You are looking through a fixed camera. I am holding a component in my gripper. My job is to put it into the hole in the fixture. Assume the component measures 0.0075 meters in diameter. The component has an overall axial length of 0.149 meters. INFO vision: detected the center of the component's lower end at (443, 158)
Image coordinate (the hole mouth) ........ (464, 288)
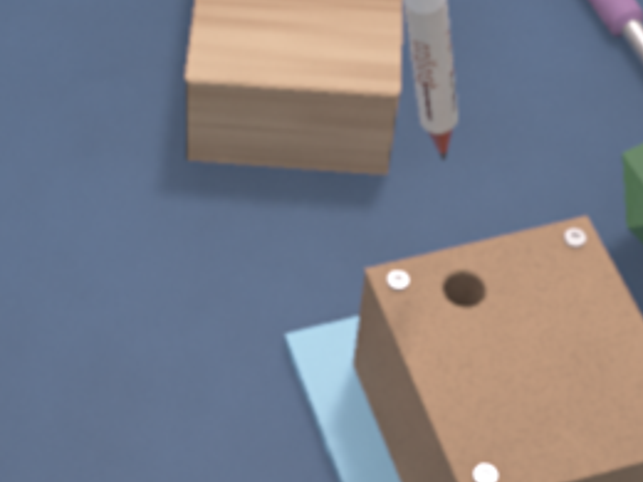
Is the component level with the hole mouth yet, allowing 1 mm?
No

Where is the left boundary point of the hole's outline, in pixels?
(443, 284)

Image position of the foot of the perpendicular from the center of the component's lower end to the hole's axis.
(483, 201)

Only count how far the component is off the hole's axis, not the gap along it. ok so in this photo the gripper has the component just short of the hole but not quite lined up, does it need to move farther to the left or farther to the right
farther to the right

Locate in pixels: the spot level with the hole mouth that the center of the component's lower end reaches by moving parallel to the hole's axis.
(427, 246)

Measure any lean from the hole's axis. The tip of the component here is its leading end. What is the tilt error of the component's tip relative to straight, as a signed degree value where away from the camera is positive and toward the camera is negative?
+9°

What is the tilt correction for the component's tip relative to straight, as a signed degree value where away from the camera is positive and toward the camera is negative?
-9°

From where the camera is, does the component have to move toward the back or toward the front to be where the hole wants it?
front

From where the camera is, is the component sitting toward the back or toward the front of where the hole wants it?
back

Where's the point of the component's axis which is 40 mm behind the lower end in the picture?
(430, 45)

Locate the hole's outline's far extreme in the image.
(467, 271)

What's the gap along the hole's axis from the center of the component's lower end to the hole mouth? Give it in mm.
30.4 mm

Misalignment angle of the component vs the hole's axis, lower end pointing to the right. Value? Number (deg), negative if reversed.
9

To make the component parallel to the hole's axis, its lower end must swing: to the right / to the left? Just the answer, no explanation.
Left
